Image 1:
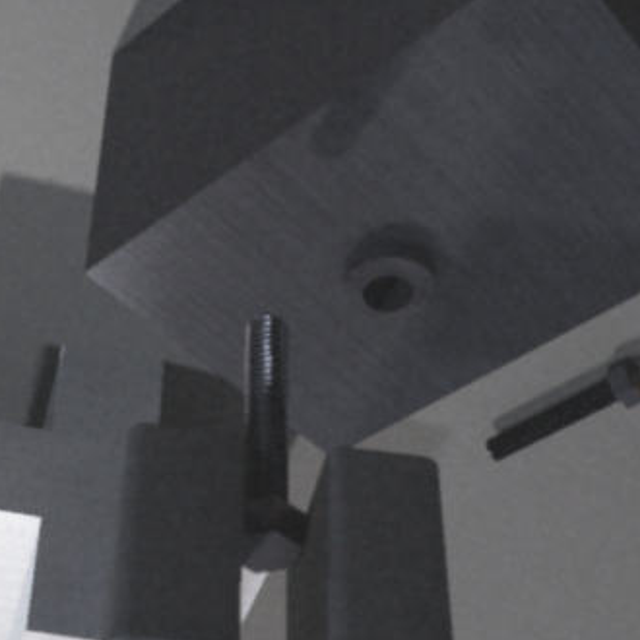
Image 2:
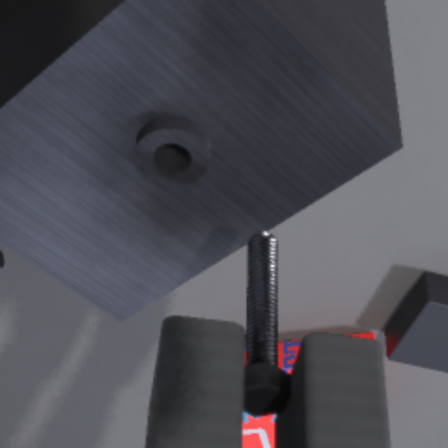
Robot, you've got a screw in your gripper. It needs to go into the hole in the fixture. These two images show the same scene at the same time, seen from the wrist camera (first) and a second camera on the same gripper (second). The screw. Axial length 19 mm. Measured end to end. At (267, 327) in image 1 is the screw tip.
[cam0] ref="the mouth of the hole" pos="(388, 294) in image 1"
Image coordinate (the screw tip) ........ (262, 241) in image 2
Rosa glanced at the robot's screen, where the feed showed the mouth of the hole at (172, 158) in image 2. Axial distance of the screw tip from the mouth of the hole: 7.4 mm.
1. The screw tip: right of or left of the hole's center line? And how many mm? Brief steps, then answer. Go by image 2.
Tip at (262, 241), hole at (172, 158)
Gap along the axis ≈ 7.4 mm
Pushed straight in, it lands at (263, 189)
Its miss has a component of 92.3 px right
Scale that way ≈ 10.0 px/mm
Offset = 92.3 / 10.0 = 9.2 mm
Final answer: right, 9.2 mm

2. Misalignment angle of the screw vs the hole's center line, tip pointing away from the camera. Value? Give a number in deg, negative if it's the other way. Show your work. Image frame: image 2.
If it were straight, the screw would be seen about 46° from end-on
It's seen about 46° from end-on
Its tail end leans 46 - 46 = 0°
Final answer: 0

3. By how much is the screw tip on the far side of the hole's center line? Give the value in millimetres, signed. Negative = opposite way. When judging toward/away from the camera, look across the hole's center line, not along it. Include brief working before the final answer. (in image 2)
Image 2: tip at (262, 241), hole at (172, 158)
Image 1: tip at (267, 327), hole at (388, 294)
Let g be the gap along the axis, d the offset away from image 2's camera, and s the offset to the right in image 2
s ≈ 9.2 mm
In image 2 it looks 6.9 mm out along the axis: 0.66 g + 0.75 d - 0.05 s = 6.9
In image 1 it looks 1.6 mm out along the axis: 0.7 g - 0.7 d - 0.13 s = 1.6
Solving: g = 7.3 mm, d = 3.4 mm
Final answer: +3.4

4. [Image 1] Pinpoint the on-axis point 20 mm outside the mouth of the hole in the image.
(401, 508)

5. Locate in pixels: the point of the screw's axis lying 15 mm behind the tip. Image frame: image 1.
(265, 499)

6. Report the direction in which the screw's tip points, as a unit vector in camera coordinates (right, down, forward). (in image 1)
[0.01, -0.79, 0.62]

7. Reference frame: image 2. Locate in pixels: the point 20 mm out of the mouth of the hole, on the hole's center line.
(157, 313)

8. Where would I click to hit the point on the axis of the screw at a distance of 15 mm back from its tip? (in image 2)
(261, 364)

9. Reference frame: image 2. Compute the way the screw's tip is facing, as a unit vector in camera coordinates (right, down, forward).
[0.01, -0.79, 0.61]

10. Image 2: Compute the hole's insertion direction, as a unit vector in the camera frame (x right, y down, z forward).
[0.01, -0.79, 0.62]

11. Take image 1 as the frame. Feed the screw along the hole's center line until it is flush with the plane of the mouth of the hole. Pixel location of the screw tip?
(268, 253)

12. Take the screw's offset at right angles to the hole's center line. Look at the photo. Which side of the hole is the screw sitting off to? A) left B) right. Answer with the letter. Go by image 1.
A
